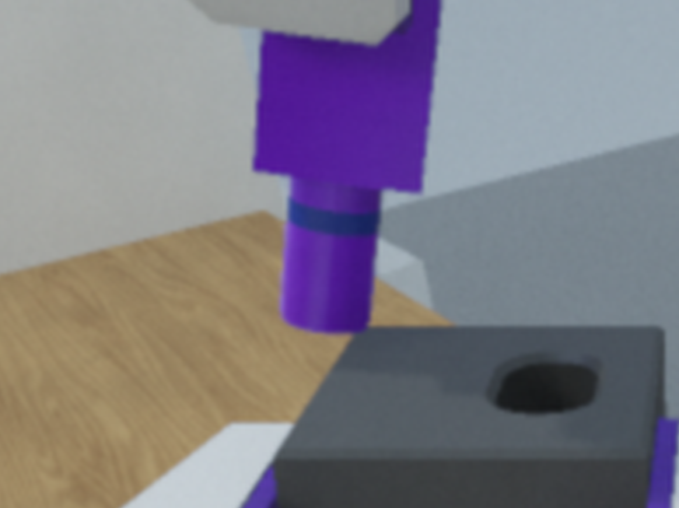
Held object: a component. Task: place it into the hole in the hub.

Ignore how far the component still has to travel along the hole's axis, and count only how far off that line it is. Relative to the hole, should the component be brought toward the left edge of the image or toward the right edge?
It should be brought toward the right edge.
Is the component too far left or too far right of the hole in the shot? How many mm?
Left, 18.0 mm
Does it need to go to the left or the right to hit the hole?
right
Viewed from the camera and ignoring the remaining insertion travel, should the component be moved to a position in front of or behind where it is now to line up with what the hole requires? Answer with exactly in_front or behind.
in_front
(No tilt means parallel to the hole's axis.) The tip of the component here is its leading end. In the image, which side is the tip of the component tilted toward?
Left
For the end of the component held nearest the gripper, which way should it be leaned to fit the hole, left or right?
left
